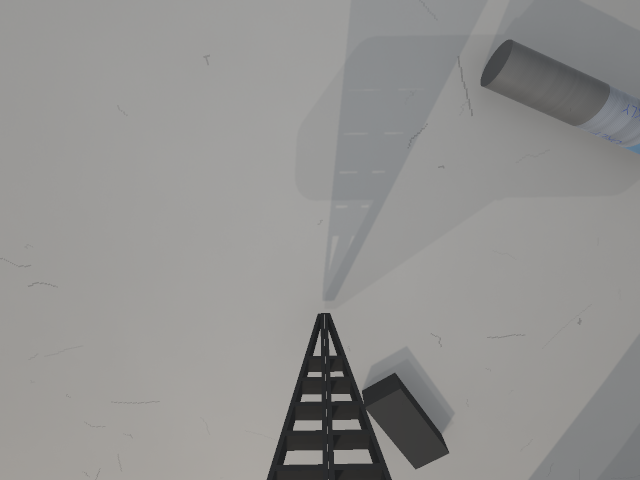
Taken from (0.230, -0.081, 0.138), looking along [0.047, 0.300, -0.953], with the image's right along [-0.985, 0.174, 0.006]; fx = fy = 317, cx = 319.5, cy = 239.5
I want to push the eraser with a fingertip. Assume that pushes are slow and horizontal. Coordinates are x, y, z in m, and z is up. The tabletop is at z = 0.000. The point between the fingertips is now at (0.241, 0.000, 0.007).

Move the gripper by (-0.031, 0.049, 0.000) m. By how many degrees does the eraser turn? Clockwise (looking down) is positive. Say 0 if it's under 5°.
9

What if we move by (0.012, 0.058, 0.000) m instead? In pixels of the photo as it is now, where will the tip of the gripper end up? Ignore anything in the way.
(320, 417)

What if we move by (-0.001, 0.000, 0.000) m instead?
(325, 318)

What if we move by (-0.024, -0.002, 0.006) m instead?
(377, 313)

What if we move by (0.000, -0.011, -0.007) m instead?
(319, 291)

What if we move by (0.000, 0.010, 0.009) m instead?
(328, 348)
